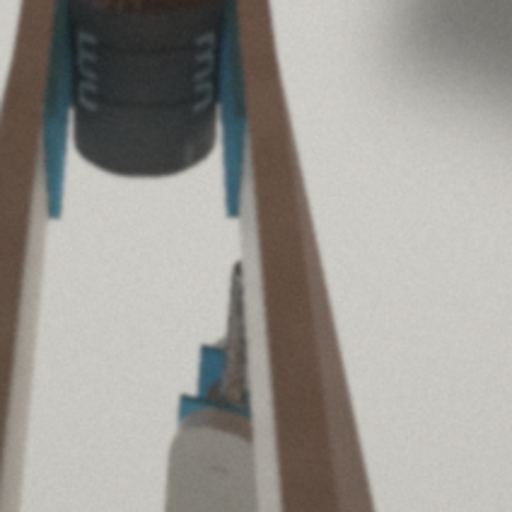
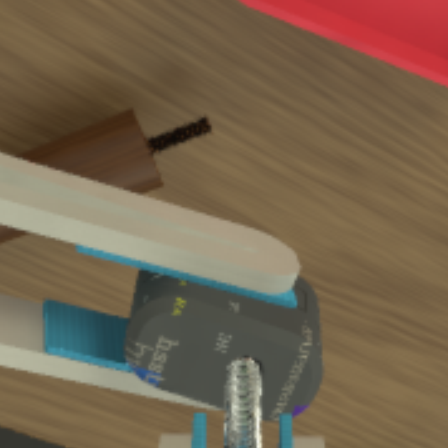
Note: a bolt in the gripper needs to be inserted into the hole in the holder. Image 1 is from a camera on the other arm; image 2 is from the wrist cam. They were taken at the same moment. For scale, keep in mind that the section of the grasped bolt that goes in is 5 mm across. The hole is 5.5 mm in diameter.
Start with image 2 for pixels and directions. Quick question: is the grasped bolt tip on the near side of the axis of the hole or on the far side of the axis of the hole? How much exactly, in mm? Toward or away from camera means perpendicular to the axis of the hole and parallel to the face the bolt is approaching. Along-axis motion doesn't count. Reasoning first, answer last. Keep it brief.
Image 2: tip at (243, 371), hole at (246, 372)
Image 1: tip at (248, 268), hole at (147, 95)
Let g be the gap along the axis, d the offset away from image 2's camera, and s the offset to the right in image 2
s ≈ -0.5 mm
In image 2 it looks -0.1 mm out along the axis: 0.51 g + 0.86 d = -0.1
In image 1 it looks 25.3 mm out along the axis: 0.84 g - 0.17 d - 0.52 s = 25.3
Solving: g = 26.6 mm, d = -15.9 mm
Final answer: near side, 15.9 mm

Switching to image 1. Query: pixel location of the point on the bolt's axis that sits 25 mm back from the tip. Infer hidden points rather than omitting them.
(236, 390)

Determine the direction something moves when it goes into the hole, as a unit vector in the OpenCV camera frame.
[0.06, -0.89, -0.46]

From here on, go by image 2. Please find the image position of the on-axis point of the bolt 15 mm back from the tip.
(242, 430)

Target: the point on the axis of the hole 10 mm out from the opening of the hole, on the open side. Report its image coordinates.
(245, 403)

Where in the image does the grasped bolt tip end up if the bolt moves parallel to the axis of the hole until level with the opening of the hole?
(246, 287)

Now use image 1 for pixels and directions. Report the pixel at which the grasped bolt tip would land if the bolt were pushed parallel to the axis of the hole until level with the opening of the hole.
(257, 117)

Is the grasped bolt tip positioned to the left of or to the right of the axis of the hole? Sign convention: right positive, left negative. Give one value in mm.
15.4

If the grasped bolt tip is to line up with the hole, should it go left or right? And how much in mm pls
left, 15.4 mm

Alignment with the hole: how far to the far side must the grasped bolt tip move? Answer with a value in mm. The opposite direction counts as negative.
4.6

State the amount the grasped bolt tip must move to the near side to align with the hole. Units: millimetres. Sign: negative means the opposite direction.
-4.6
